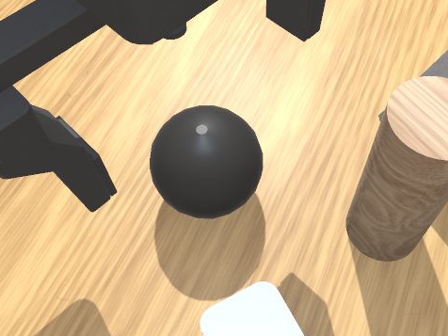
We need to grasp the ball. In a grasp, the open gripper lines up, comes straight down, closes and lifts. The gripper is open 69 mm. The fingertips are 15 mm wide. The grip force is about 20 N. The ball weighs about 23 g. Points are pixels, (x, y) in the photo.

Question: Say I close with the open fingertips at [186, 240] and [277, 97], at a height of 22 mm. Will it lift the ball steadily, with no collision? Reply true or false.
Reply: true
